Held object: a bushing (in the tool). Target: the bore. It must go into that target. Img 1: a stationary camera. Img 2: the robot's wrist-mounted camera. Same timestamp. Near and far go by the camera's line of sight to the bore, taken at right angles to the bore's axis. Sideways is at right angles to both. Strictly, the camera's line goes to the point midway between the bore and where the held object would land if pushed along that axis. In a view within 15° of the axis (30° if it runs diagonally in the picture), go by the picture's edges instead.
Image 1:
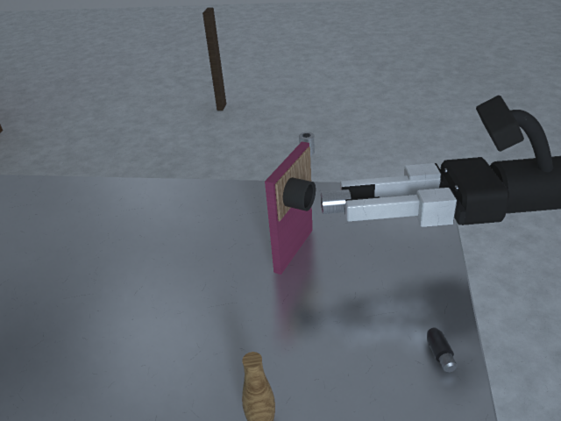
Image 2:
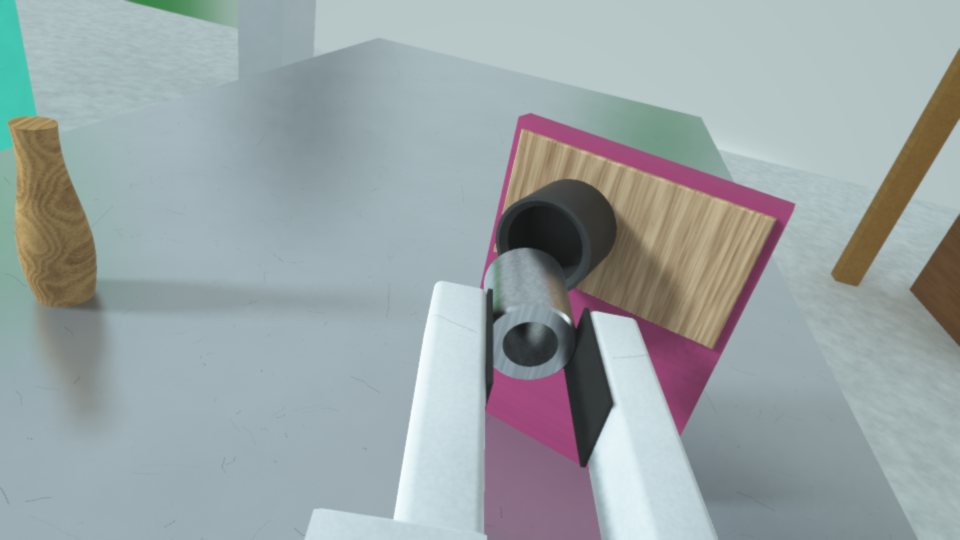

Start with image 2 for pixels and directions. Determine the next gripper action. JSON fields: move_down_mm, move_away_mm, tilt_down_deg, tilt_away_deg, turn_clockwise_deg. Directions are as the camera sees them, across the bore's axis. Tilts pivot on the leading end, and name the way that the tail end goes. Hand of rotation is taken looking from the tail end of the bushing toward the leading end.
{"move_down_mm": -5.4, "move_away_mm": -4.3, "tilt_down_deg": -25, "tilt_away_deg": 17, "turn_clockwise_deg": 0}
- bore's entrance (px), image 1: (309, 196)
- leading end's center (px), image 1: (321, 203)
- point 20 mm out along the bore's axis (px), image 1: (328, 200)
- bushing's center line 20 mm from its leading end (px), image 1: (341, 201)
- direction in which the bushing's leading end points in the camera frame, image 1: [-1.00, 0.08, 0.00]
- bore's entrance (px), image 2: (541, 247)
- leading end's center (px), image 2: (524, 284)
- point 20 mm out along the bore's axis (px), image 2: (510, 270)
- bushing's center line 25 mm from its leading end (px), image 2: (529, 336)
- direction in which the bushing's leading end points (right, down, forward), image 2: [0.01, -0.51, 0.86]
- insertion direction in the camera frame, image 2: [0.50, -0.36, 0.79]
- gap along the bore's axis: 12.3 mm
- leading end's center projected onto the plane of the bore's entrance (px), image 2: (542, 269)
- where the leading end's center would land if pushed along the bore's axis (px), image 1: (310, 200)
